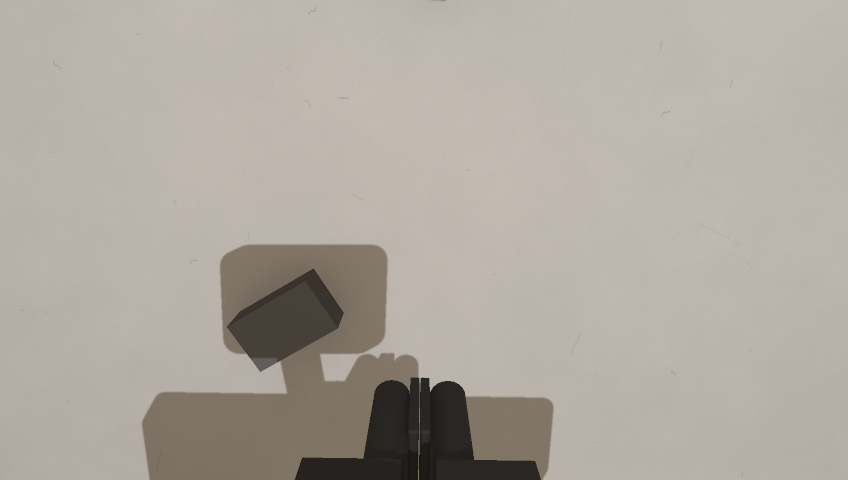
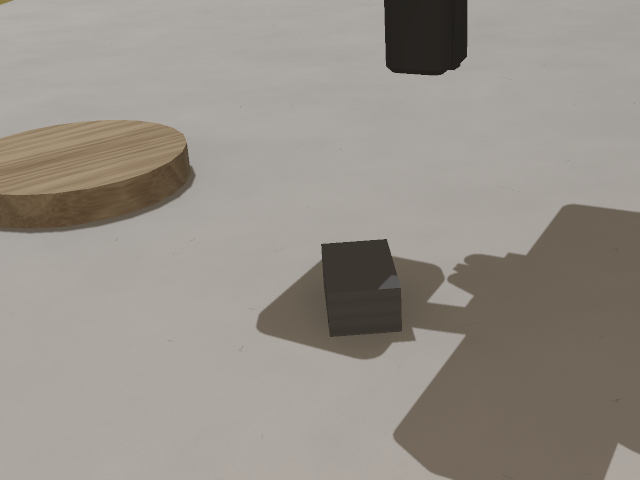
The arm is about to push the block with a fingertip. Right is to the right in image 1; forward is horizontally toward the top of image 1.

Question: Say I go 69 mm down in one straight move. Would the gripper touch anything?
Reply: Yes.
